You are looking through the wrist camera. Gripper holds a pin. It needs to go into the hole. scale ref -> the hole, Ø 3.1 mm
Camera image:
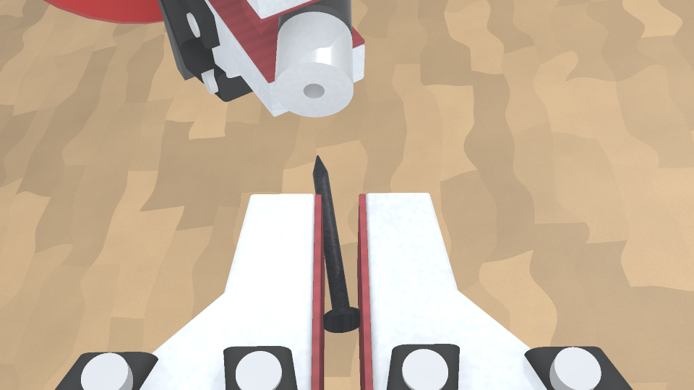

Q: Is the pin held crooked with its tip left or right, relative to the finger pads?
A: left
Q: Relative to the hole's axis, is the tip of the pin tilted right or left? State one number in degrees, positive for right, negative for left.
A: -7
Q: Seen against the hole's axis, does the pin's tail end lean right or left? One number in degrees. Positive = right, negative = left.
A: 7
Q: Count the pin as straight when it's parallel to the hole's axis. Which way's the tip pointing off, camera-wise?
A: Away from the camera.
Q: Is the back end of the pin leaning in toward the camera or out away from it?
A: toward
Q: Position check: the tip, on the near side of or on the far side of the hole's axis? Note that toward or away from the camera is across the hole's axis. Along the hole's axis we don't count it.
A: far side
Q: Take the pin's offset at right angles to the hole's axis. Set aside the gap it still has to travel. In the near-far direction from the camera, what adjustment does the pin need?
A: Move it nearer the camera.
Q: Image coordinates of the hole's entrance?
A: (314, 91)
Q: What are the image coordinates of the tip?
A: (317, 156)
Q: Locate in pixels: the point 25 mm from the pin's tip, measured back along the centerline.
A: (340, 303)
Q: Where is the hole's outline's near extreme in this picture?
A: (314, 83)
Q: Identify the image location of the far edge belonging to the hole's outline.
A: (313, 98)
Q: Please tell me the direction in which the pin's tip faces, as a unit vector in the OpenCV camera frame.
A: [-0.14, -0.78, 0.60]
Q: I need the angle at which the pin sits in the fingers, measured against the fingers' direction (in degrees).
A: 7 degrees
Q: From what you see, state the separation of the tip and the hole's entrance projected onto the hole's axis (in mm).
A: 5.7 mm
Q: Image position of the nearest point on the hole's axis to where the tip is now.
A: (313, 121)
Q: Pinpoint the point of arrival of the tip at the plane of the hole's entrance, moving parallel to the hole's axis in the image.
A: (318, 126)
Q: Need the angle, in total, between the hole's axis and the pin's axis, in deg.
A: 8 degrees
